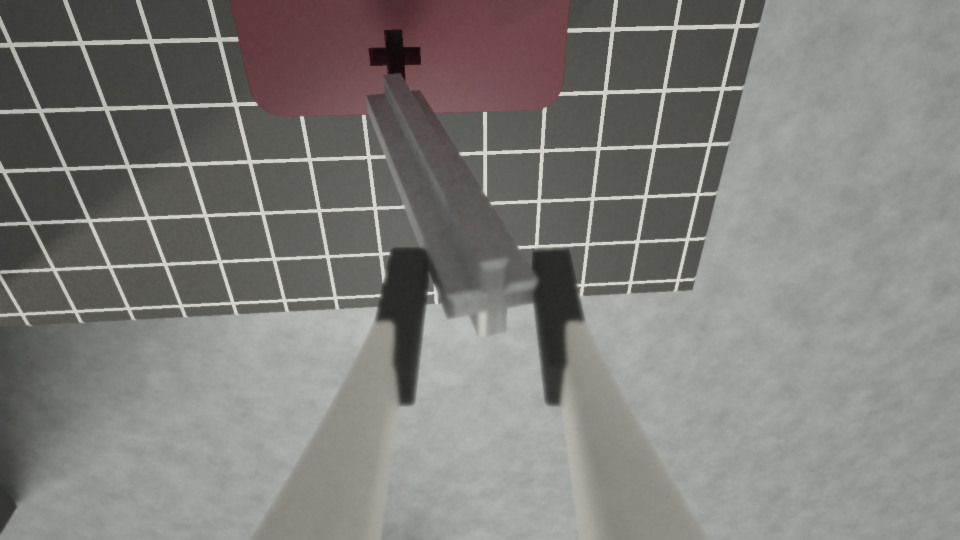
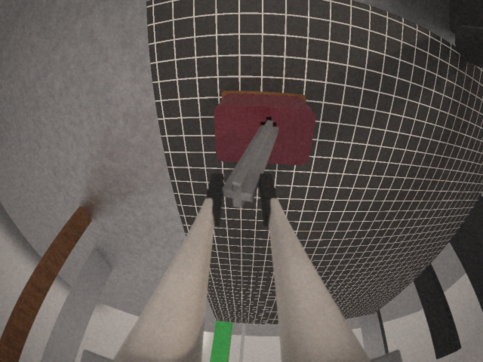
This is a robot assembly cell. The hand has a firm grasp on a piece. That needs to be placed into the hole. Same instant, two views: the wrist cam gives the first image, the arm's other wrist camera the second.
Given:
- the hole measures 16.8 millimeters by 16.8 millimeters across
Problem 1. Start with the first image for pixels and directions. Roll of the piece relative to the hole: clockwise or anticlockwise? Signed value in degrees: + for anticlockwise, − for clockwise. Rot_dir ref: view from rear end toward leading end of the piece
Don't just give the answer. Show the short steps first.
Across its leading end, its midline runs from x=369, y=102 to x=416, y=97
Matched to the hole, that would run from x=369, y=102 to x=416, y=97
So it's rolled about 0°
Answer: 0
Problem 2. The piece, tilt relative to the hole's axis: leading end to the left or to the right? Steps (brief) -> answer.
Leading end at x=393, y=99
50 mm back along its center line: x=429, y=172
If it were straight, that would be at x=384, y=175
The difference has a component of 44.0 px to the right
At about 4.33 px/mm, that's 44.0 / 4.33 = 10.2 mm
Its rear end leans asin(10.2 / 50) = 12° that way, so its leading end points to the left
Answer: Left
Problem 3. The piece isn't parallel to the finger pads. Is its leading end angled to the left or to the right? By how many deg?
Left, 16°
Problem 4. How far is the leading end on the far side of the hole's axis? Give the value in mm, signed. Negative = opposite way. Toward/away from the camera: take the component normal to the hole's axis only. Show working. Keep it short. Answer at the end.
The first image: leading end at x=393, y=99, hole at x=395, y=56
The second image: leading end at x=269, y=128, hole at x=268, y=124
Let g be the gap along the axis, d the offset away from the first image's camera, and s the offset to the right in the first image
s ≈ 1.1 mm
In the first image it looks 12.2 mm out along the axis: 0.28 g + 0.96 d - 0.01 s = 12.2
In the second image it looks 3.6 mm out along the axis: 0.34 g - 0.88 d - 0.34 s = 3.6
Solving: g = 25.4 mm, d = 5.3 mm
Answer: 5.3
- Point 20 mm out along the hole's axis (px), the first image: x=392, y=75
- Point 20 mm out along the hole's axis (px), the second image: x=269, y=131
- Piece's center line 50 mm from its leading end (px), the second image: x=258, y=152
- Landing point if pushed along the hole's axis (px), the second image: x=268, y=119
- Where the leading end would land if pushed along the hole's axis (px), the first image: x=396, y=73
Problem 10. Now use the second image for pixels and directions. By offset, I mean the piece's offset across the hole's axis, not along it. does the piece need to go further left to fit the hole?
yes
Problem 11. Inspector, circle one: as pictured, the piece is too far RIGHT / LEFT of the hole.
Right
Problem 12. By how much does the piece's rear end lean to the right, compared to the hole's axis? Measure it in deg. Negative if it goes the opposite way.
-12
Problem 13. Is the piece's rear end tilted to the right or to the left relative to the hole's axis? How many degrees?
Left, 12°
